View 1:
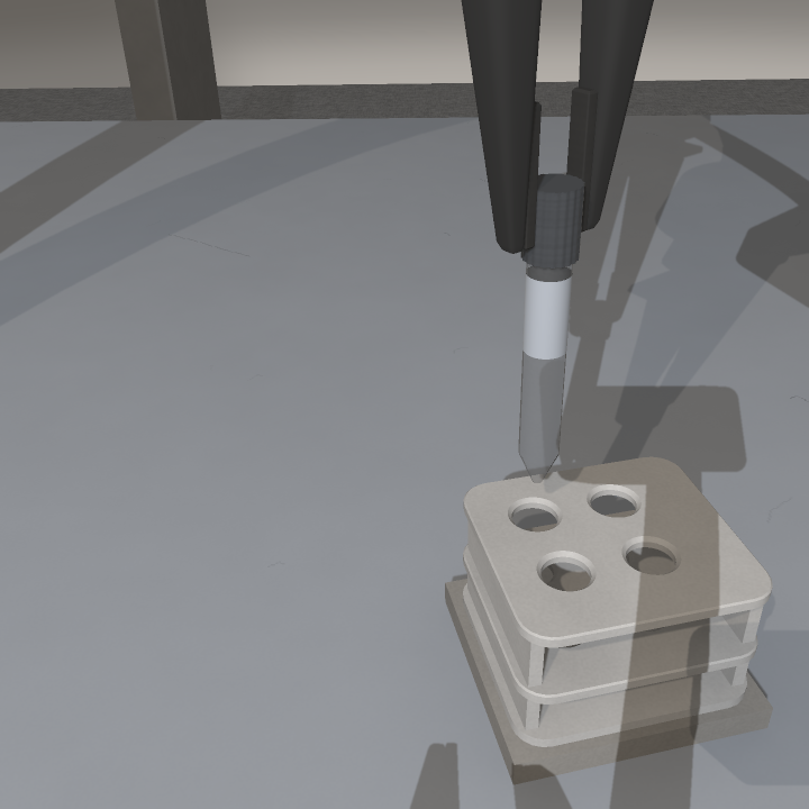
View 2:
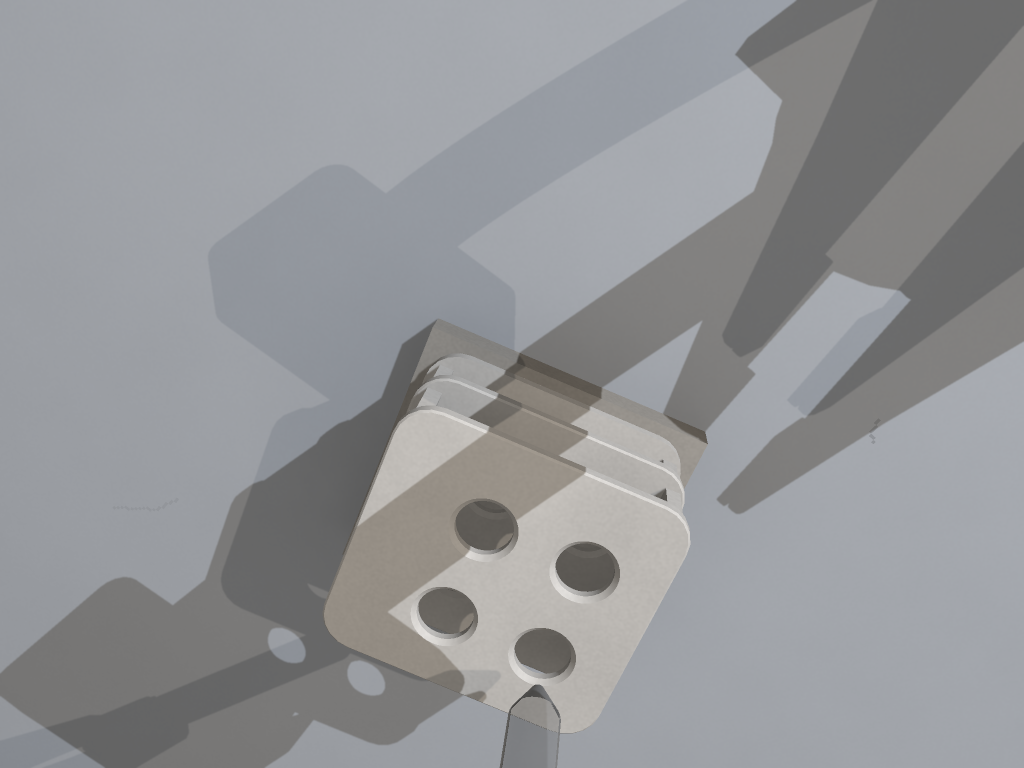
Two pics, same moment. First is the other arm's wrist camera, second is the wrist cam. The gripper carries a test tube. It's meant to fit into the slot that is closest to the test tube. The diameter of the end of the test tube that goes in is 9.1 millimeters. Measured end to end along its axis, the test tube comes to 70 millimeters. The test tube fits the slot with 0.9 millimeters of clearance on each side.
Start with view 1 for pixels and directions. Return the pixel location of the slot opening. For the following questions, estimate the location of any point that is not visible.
(535, 514)

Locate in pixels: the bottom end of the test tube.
(537, 480)

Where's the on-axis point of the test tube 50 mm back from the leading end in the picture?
(548, 280)

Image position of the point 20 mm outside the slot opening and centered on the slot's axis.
(539, 444)

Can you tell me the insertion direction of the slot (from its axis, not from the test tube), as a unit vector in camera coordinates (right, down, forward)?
[0.03, 0.85, 0.53]

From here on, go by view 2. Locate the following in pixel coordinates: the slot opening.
(542, 657)

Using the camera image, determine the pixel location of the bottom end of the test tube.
(537, 689)

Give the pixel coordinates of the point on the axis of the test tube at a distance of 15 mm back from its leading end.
(531, 745)

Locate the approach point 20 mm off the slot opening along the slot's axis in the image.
(533, 726)

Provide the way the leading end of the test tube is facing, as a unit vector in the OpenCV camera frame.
[0.10, -0.33, 0.94]

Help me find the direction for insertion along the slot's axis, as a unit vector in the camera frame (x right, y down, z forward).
[0.10, -0.33, 0.94]

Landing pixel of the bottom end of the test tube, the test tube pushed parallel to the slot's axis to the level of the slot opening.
(542, 657)

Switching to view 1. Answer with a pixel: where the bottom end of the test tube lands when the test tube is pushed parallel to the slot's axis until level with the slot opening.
(534, 514)

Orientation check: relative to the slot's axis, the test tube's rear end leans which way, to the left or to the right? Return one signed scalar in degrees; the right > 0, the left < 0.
0

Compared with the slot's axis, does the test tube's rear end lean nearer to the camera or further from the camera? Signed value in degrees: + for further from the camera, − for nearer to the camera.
0
